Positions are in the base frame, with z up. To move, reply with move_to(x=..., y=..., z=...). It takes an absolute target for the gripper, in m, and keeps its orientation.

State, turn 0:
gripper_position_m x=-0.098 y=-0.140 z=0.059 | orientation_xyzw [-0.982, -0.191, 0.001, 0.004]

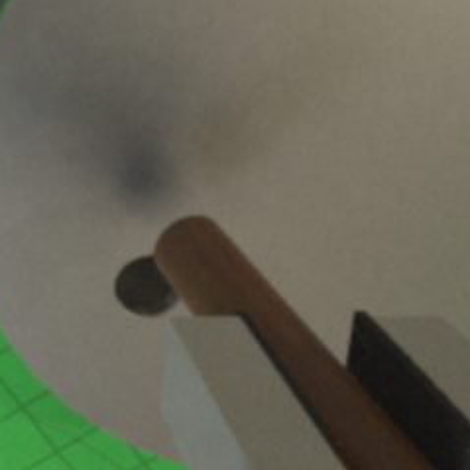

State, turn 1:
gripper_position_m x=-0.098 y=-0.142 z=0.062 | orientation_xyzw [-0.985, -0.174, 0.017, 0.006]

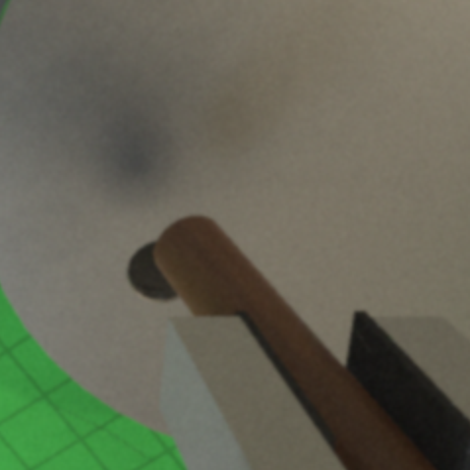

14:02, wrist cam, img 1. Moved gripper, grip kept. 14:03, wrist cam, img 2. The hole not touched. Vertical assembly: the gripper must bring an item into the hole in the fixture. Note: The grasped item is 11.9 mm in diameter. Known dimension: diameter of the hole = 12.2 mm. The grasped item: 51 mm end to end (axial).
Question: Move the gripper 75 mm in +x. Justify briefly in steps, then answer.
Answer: Now at x=-0.098 y=-0.142 z=0.062
Move by x=0.075 y=0.000 z=0.000
x: -0.098 + 0.075 = -0.023
y: -0.142 + 0.000 = -0.142
z: 0.062 + 0.000 = 0.062
=> move_to(x=-0.023, y=-0.142, z=0.062)
